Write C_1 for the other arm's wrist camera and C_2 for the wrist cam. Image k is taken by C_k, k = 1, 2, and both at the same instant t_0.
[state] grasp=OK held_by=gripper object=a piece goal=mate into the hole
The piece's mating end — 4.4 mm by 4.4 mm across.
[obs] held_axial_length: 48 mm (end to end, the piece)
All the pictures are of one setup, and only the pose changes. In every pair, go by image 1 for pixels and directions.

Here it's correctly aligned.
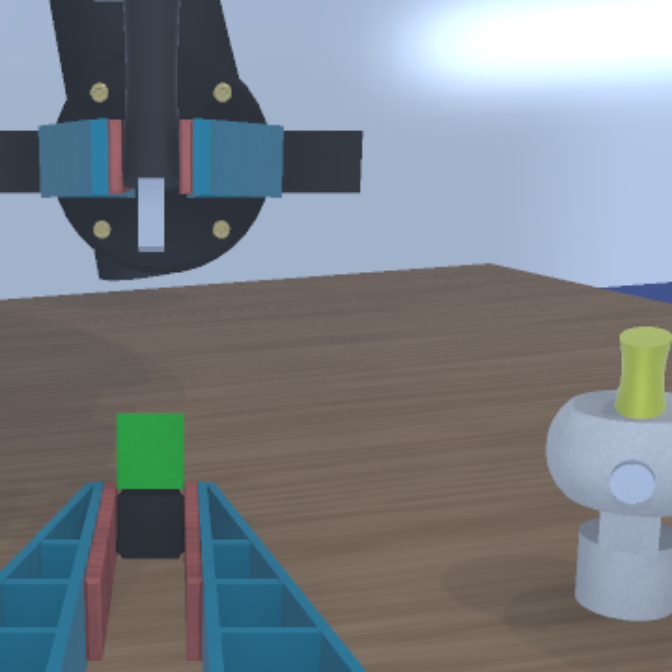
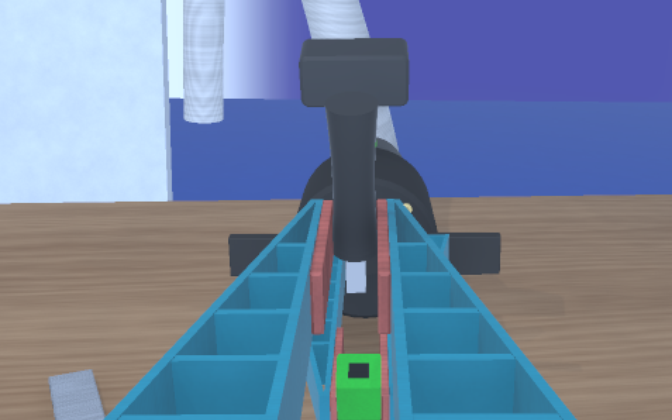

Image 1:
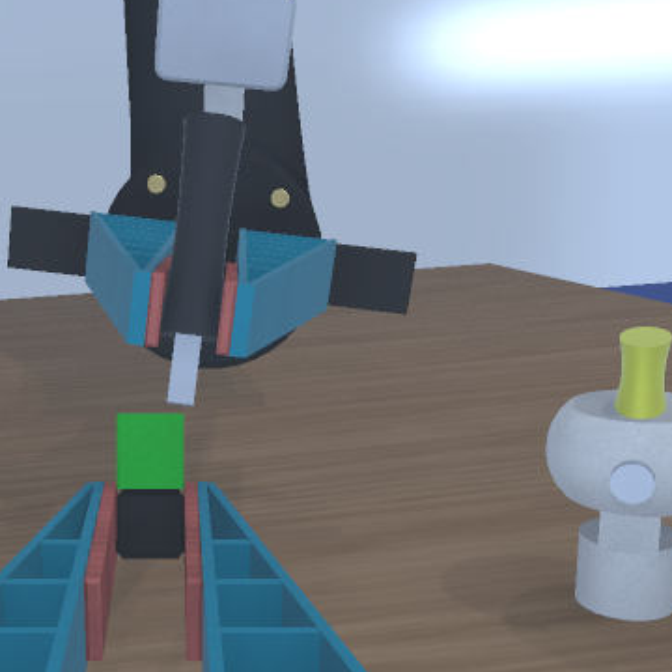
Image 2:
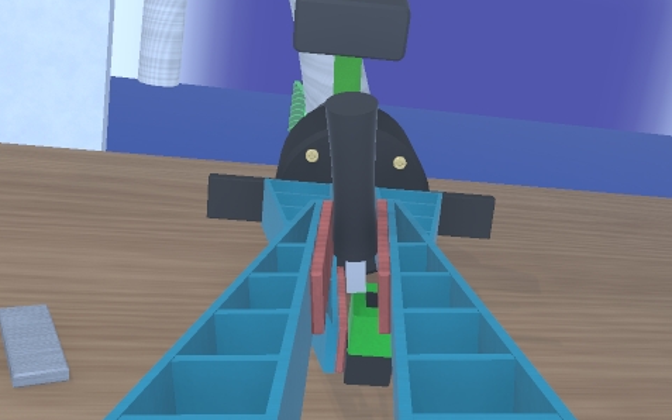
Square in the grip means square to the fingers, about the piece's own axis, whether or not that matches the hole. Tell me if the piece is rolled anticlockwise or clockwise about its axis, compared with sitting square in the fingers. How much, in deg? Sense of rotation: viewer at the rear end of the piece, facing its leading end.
anticlockwise, 1°
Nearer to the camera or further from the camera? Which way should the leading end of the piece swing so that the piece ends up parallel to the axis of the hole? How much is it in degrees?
0°
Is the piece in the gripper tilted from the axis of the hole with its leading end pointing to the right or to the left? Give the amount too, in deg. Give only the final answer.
left, 7°
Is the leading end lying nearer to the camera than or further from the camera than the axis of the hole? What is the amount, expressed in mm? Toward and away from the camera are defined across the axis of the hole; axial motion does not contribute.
nearer, 2.3 mm
